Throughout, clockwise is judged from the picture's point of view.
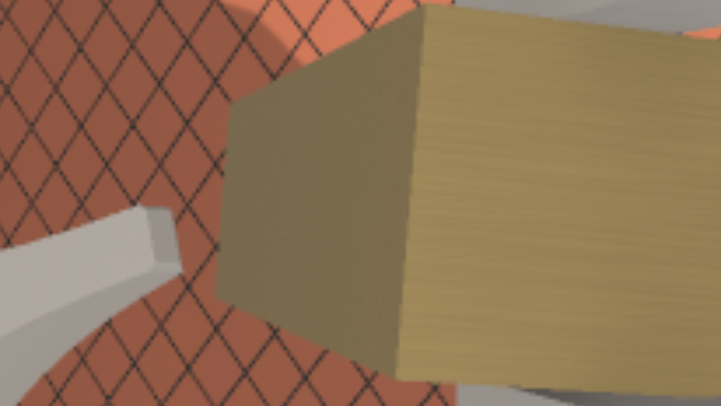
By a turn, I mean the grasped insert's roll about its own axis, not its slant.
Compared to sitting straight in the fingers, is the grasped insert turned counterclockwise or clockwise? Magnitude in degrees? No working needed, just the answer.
Clockwise, 5°
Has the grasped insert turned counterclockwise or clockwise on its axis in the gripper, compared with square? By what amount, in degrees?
Clockwise, 5°
